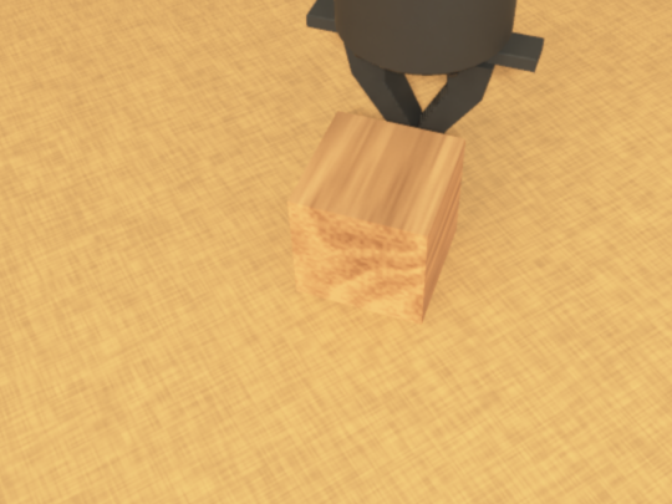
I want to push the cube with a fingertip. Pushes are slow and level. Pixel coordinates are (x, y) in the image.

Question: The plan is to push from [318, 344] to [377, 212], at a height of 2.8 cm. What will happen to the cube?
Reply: It slides along with almost no turn.
